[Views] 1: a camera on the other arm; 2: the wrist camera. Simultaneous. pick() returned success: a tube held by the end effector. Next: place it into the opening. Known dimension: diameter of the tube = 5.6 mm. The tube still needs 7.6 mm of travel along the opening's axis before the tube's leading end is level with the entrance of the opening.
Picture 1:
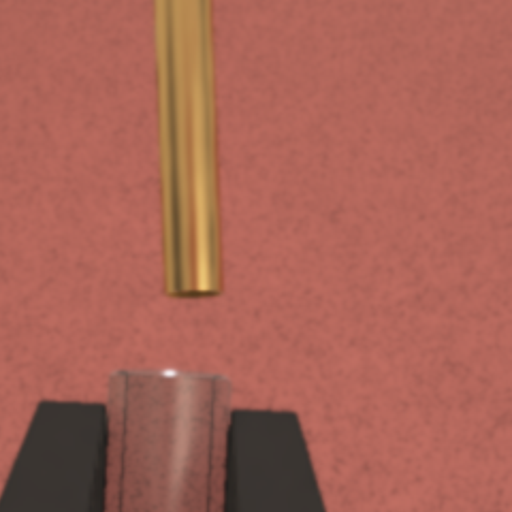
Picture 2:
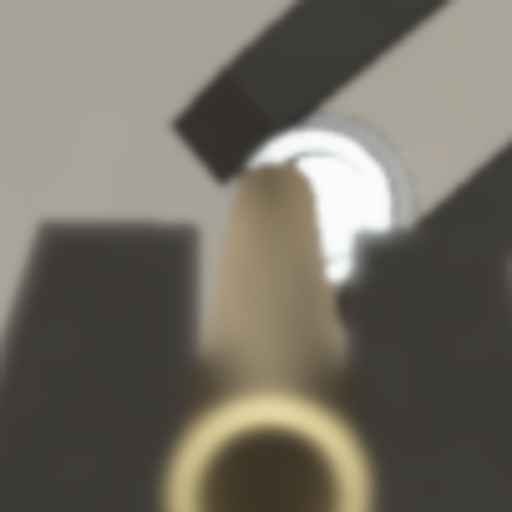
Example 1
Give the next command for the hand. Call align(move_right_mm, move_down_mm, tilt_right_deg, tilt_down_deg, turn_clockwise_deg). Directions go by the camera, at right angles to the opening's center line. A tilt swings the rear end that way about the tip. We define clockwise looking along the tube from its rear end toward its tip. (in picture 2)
align(2.3, 0.4, -2, -5, 0)
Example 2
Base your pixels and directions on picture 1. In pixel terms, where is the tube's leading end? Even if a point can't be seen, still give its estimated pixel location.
(194, 294)
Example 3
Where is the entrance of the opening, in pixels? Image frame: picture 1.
(170, 374)
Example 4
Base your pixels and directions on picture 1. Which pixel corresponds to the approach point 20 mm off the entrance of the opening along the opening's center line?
(180, 156)
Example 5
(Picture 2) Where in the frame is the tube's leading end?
(276, 201)
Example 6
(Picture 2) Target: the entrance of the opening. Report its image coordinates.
(313, 207)
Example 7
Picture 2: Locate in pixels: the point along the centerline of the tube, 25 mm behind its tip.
(275, 235)
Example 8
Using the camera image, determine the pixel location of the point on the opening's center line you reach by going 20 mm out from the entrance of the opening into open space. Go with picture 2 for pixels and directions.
(307, 207)
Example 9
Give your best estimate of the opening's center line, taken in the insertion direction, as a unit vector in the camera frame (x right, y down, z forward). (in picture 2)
[-0.07, 0.02, 1.00]
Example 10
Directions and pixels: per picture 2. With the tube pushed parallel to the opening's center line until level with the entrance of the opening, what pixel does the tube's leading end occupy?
(280, 201)
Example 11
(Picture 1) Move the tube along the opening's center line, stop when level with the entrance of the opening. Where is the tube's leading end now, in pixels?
(190, 376)
